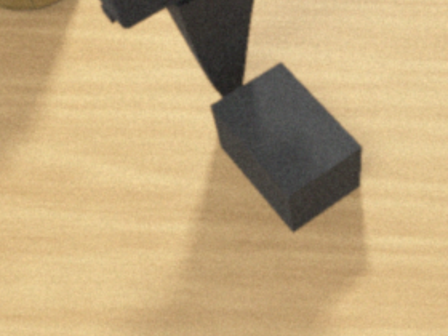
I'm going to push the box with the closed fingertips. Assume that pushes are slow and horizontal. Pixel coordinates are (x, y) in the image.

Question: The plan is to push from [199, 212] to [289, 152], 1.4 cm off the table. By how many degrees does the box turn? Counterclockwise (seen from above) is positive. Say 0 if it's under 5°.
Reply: 0
